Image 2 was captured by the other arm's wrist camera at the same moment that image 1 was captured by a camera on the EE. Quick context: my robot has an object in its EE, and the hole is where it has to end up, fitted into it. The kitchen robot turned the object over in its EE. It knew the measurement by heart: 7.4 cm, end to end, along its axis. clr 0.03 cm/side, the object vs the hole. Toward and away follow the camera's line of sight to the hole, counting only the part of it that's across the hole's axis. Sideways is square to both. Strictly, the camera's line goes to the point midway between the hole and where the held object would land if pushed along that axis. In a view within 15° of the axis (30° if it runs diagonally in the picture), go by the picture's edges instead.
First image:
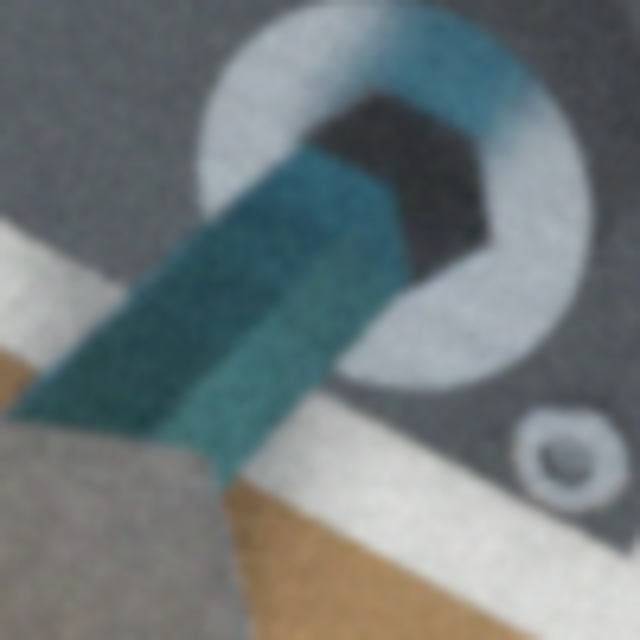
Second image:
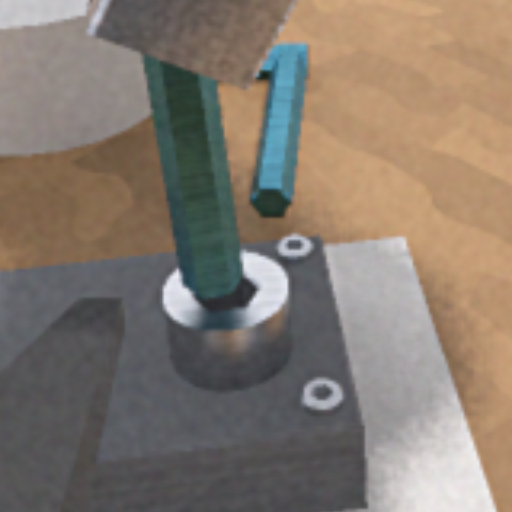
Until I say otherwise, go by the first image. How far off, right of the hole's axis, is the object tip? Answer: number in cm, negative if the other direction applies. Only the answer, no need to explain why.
-0.1
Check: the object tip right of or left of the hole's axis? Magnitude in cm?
0.1 cm left
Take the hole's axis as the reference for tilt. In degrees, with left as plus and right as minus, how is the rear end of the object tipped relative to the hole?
+2°
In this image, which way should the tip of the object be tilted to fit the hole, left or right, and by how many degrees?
Left, 2 degrees
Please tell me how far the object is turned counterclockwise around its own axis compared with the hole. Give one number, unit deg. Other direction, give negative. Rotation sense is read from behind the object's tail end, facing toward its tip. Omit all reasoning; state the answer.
+3
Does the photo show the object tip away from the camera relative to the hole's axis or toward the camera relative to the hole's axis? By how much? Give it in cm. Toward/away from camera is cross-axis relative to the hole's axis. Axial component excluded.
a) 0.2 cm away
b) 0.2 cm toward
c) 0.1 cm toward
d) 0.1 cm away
a
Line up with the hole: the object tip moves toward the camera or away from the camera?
toward
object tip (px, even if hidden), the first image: (325, 236)
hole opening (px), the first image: (389, 199)
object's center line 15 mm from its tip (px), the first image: (194, 368)
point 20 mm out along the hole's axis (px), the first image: (235, 386)
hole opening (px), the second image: (225, 289)
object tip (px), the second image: (213, 282)
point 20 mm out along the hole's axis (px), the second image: (214, 182)
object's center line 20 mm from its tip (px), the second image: (196, 173)
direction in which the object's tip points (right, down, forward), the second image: [0.09, 0.90, 0.43]
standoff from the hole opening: 0.3 cm
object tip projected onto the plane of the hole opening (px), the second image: (215, 297)
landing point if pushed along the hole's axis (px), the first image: (346, 211)
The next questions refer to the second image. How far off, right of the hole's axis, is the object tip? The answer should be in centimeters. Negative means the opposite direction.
-0.2
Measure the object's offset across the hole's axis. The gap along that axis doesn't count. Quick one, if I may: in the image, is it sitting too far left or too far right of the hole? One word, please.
left
